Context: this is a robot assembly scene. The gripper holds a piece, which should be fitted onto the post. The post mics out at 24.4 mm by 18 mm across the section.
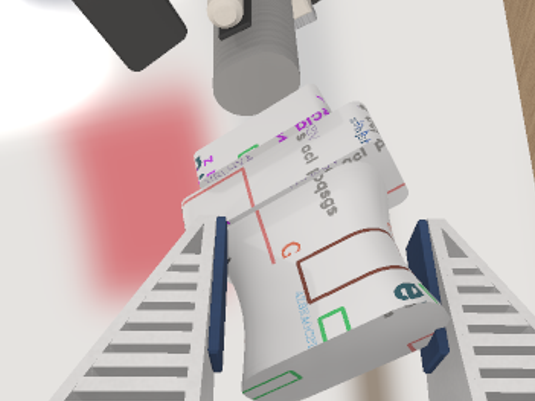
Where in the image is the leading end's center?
(276, 153)
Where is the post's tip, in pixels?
(256, 86)
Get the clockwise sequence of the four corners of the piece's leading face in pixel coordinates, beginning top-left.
(190, 154), (313, 79), (355, 152), (247, 212)
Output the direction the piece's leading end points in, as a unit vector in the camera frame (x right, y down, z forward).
[-0.23, -0.78, 0.58]
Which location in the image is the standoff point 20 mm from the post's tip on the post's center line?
(259, 139)
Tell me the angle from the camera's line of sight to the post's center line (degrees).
39.7°
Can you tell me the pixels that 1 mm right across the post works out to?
3.7
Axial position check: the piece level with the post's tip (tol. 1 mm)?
No
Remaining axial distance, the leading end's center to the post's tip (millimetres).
28.0 mm
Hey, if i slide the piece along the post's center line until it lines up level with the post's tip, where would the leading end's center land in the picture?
(271, 75)
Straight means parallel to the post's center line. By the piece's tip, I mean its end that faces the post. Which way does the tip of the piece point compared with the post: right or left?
Left
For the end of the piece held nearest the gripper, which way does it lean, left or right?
right
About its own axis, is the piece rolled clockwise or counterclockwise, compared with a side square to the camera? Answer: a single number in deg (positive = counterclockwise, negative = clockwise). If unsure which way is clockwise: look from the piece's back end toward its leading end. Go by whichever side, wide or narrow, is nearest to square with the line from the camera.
14.8
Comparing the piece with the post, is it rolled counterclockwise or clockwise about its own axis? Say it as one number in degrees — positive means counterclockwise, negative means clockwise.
1.7
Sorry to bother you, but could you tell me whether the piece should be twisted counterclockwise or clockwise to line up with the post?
Clockwise
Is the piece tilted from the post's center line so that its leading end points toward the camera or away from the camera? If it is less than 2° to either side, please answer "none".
Away
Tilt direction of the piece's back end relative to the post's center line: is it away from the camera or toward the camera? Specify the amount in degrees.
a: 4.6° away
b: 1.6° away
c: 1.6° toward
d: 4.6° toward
d
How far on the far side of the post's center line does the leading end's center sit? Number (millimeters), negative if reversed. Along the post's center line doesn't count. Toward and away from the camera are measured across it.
-3.3
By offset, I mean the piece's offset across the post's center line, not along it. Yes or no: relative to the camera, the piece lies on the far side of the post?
No
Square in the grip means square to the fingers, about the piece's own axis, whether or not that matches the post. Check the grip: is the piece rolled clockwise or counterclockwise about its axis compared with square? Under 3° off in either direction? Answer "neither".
Counterclockwise
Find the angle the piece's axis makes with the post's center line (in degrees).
10.8°
